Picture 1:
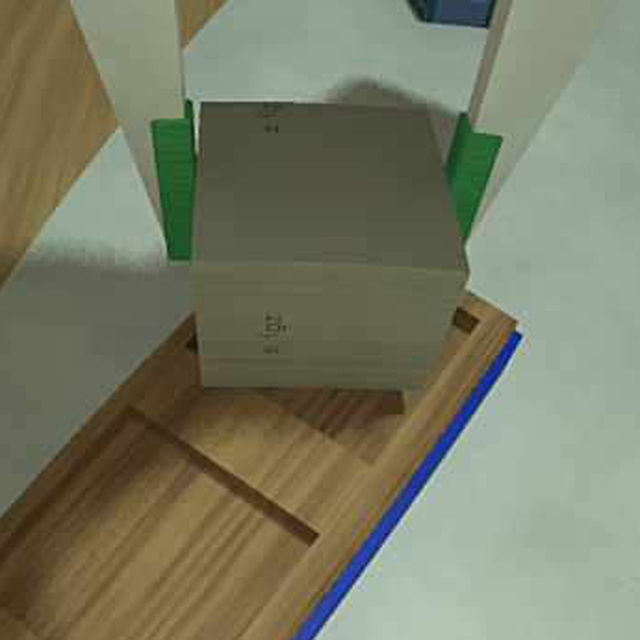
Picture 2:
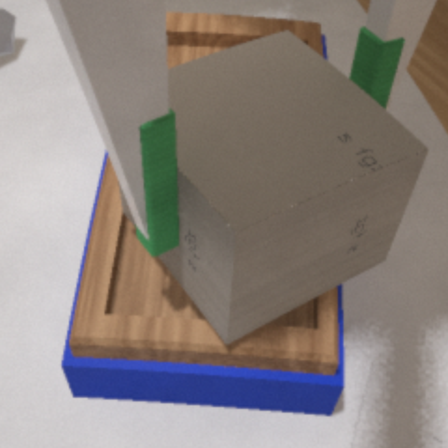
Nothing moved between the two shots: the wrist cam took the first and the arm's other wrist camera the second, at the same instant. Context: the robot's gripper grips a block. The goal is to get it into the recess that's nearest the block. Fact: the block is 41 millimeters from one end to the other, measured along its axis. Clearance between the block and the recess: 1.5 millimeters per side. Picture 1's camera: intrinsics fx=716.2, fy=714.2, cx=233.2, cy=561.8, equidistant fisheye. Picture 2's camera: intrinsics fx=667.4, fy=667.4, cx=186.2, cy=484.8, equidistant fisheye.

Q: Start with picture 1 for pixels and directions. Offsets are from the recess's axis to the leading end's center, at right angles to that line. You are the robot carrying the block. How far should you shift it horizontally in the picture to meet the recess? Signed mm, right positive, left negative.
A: +8 mm
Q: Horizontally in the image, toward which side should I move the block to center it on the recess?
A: The right.
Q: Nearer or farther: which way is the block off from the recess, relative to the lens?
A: Farther
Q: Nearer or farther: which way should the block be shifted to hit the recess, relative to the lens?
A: Nearer
